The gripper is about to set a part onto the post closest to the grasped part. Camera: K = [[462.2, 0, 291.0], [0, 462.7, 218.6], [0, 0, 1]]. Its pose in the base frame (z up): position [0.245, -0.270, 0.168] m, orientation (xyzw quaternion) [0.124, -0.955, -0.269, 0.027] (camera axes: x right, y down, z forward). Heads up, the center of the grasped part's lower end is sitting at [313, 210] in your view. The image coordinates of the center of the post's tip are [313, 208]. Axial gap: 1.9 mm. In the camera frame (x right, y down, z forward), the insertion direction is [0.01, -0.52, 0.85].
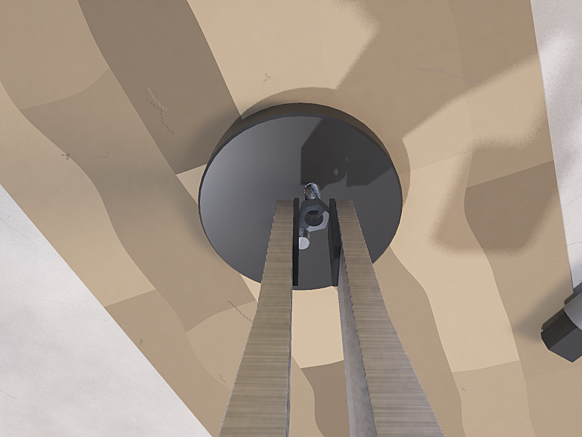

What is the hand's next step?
It's lined up and straight, so guide it straight on.

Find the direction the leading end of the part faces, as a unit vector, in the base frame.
[0.00, 0.00, -1.00]

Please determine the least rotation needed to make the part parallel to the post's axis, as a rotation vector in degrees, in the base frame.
[0, 0, 0]

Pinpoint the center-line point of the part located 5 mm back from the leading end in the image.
[313, 218]

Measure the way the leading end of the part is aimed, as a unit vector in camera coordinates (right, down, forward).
[0.01, -0.52, 0.85]

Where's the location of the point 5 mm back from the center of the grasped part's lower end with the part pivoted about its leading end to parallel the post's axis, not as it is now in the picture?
[313, 218]

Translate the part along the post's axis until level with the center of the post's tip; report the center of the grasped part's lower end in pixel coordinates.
[313, 207]

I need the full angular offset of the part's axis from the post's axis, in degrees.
0 degrees
